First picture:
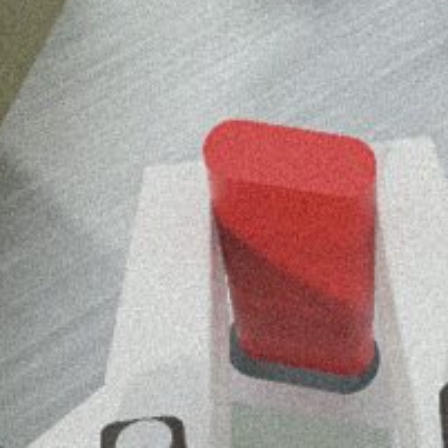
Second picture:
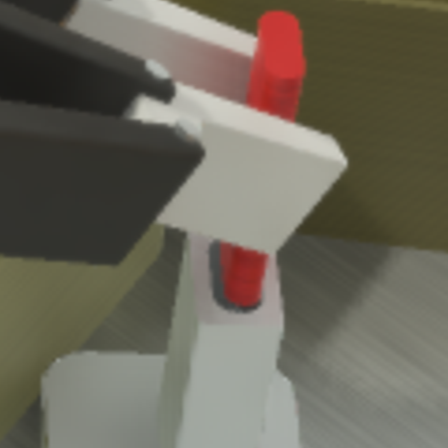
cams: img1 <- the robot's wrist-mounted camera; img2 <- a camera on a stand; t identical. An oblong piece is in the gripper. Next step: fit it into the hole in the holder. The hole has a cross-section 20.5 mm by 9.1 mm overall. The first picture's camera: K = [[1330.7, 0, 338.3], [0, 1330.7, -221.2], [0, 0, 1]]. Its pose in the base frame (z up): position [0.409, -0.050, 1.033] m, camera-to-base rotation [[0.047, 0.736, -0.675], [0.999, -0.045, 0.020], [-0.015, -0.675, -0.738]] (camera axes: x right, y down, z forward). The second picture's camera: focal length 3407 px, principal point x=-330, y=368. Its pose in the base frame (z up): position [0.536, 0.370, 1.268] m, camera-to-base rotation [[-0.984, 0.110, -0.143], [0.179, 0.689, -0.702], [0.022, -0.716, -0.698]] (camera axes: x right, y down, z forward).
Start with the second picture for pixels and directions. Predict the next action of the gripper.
It's lined up and straight, so push it straight in.
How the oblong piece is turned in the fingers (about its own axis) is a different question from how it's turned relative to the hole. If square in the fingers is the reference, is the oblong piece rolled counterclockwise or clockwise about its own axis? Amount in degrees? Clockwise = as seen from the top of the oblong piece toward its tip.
clockwise, 16°
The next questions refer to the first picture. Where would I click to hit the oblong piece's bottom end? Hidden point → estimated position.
x=305, y=342
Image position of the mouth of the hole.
x=302, y=349
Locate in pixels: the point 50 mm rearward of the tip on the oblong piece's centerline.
x=290, y=166
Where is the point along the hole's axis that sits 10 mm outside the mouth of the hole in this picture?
x=299, y=321
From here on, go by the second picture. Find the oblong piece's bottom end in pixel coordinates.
x=240, y=271
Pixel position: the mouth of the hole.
x=235, y=274
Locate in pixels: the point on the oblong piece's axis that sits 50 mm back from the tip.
x=280, y=54
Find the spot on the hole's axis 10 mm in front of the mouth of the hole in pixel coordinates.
x=243, y=233
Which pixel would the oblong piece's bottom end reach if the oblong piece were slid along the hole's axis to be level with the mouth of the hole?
x=239, y=275
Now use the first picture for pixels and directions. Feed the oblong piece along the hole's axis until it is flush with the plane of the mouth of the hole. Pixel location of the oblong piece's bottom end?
x=305, y=345
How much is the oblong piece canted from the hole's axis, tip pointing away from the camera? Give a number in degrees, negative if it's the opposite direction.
0
